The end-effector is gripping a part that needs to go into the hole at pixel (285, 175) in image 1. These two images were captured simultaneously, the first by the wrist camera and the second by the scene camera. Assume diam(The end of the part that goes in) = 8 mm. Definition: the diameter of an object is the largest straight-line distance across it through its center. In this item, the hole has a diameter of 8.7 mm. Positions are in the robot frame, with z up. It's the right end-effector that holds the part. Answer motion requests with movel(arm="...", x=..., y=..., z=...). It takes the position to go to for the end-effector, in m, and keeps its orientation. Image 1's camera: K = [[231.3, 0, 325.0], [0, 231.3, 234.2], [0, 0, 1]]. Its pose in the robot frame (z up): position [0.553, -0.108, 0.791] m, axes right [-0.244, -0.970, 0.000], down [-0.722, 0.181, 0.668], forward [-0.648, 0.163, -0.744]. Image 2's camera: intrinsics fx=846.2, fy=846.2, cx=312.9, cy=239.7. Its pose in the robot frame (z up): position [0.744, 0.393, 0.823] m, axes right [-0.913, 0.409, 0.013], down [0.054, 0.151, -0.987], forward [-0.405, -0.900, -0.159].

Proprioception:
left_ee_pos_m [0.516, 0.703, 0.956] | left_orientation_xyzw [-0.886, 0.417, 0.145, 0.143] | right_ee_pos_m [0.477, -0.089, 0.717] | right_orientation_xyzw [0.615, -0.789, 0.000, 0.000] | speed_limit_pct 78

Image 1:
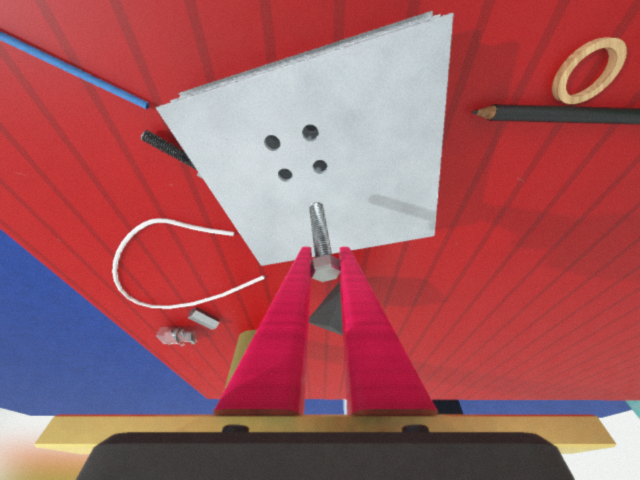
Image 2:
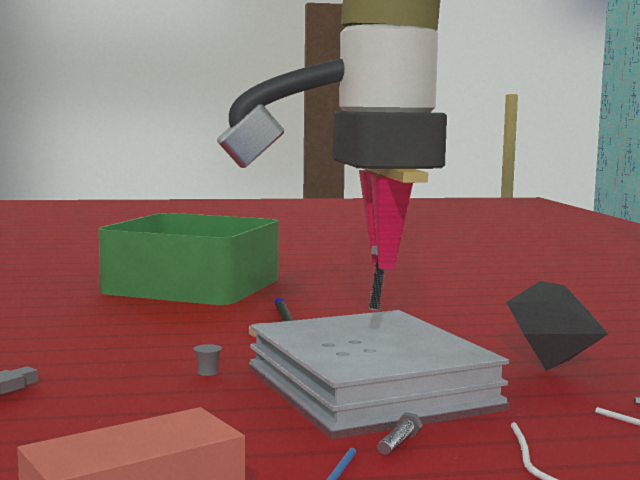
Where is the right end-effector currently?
[0.477, -0.089, 0.717]
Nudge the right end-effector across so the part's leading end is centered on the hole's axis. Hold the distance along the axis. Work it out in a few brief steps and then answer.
Now at [0.477, -0.089, 0.717]
Move by [0.011, 0.017, 0.000]
x: 0.477 + 0.011 = 0.488
y: -0.089 + 0.017 = -0.072
z: 0.717 + 0.000 = 0.717
Final answer: movel(arm="right", x=0.488, y=-0.072, z=0.717)
